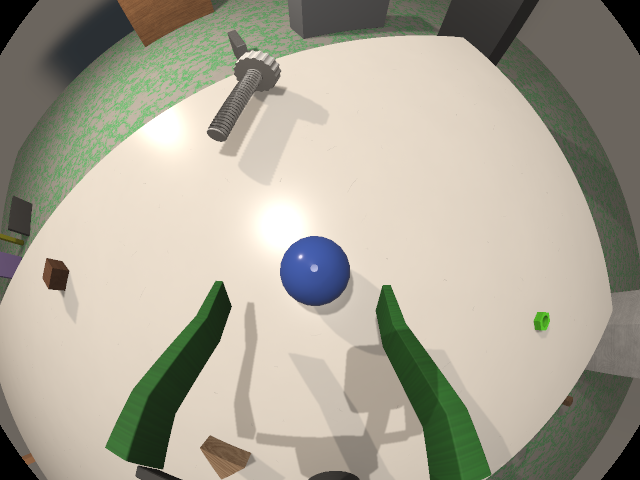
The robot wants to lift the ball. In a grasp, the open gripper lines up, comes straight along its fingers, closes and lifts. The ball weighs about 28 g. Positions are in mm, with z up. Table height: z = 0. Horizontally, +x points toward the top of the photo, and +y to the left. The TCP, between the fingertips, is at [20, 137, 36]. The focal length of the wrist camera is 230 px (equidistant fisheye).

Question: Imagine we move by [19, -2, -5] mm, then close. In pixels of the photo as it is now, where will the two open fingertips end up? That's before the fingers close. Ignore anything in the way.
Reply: [234, 265] and [379, 267]

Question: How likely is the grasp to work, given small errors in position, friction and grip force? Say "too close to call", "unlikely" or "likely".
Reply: likely
